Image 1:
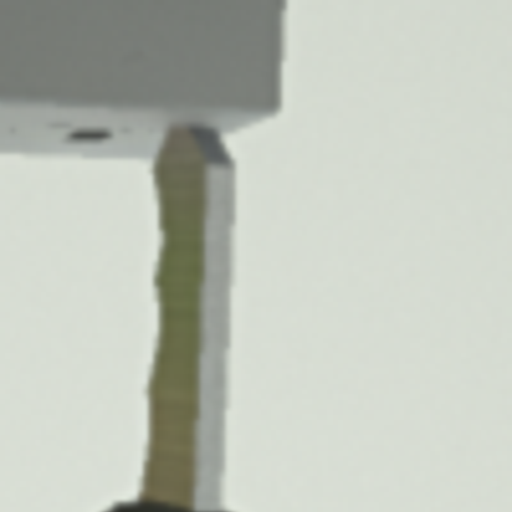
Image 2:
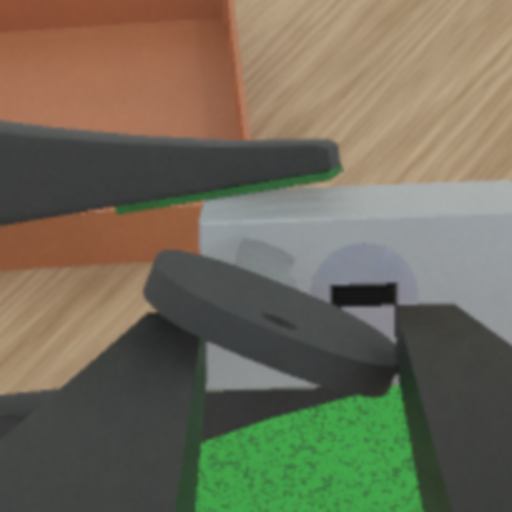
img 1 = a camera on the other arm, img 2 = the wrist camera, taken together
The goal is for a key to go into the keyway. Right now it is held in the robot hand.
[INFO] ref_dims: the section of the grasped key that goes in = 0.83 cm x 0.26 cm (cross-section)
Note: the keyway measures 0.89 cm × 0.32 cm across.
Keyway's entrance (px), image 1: (89, 135)
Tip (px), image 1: (191, 127)
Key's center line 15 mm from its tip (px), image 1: (184, 329)
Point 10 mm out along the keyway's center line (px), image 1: (86, 260)
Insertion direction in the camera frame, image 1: [0.03, -0.98, -0.21]
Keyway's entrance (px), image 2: (363, 295)
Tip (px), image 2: (268, 254)
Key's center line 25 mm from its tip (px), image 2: (270, 289)
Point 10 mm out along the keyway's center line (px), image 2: (368, 310)
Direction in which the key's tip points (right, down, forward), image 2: [0.08, -0.19, 0.98]
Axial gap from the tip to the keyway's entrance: 0.2 mm
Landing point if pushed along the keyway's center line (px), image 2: (268, 253)
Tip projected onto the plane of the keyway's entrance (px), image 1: (191, 124)
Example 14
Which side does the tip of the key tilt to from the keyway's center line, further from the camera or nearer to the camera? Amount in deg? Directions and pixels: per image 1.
0 deg
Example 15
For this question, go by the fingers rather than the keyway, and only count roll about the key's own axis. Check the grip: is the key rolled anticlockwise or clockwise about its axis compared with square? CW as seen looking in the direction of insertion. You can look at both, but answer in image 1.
Clockwise
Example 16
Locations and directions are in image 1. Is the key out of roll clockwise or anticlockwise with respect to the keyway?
Clockwise
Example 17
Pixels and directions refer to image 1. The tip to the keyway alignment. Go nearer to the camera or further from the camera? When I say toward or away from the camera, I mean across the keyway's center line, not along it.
Further
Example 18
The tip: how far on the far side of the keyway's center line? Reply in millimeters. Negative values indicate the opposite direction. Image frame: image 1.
-11.3
